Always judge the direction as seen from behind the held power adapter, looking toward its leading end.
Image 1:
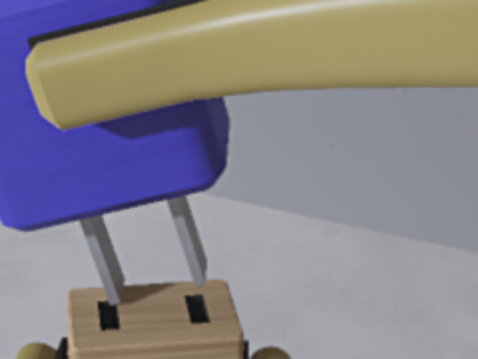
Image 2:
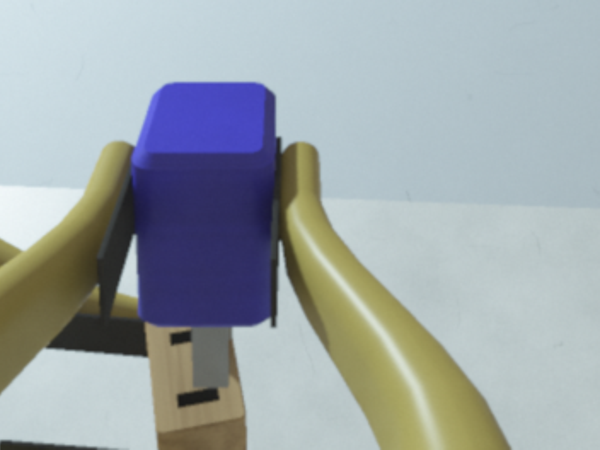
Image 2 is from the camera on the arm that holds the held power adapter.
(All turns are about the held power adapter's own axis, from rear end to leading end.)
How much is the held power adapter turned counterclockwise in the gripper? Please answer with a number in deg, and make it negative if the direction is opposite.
1
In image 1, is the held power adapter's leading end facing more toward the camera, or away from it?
Away
